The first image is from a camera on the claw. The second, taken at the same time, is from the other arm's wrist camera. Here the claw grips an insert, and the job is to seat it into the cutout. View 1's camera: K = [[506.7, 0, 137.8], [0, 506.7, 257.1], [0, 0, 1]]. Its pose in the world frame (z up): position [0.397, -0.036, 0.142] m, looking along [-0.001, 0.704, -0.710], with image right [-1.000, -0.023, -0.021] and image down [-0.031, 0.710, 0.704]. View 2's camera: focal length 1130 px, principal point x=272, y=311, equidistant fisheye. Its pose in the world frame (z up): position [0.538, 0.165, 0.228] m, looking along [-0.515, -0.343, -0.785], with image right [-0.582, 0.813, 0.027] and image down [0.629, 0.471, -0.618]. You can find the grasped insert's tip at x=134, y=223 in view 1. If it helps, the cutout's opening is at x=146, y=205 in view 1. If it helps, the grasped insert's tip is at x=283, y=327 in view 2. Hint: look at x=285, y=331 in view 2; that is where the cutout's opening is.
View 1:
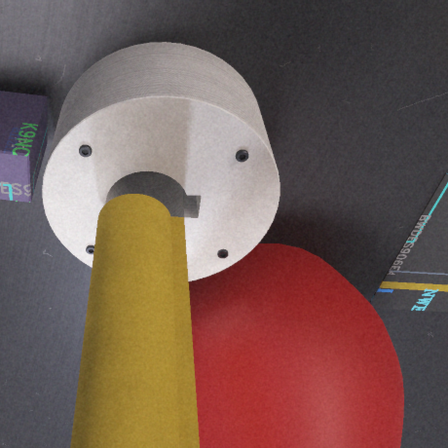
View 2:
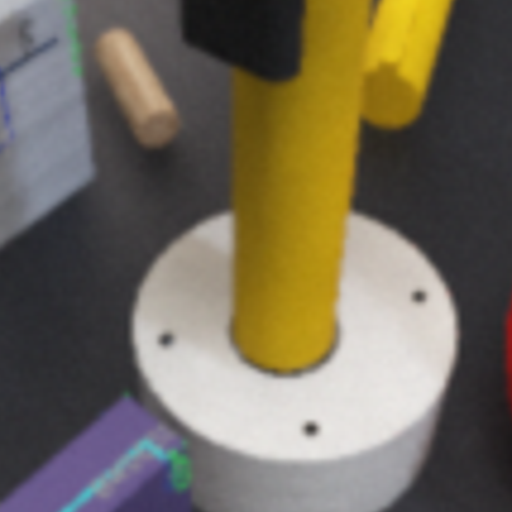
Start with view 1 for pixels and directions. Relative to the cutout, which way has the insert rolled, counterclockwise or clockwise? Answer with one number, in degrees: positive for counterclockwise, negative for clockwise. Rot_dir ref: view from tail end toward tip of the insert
0.3
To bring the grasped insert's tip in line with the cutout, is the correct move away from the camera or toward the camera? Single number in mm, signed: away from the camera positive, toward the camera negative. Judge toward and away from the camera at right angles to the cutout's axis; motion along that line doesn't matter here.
-2.0
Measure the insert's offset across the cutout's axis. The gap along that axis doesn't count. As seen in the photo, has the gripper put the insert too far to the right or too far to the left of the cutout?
It has put it too far to the left.
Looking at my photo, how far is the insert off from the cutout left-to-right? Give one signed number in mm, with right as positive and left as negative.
-4.0 mm
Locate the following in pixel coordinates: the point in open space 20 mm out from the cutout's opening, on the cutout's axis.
x=146, y=245
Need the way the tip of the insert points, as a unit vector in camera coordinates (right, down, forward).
[0.02, -0.70, 0.71]
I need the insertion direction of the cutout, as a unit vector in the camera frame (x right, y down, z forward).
[0.02, -0.70, 0.71]
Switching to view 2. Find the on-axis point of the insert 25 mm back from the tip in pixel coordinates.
x=287, y=259
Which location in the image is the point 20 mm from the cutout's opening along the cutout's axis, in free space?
x=288, y=279
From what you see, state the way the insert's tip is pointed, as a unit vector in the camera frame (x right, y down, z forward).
[-0.03, 0.62, 0.79]
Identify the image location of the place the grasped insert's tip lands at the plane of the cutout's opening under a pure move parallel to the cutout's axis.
x=282, y=345
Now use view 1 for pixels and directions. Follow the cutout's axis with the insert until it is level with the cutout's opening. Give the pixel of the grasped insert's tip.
x=135, y=209
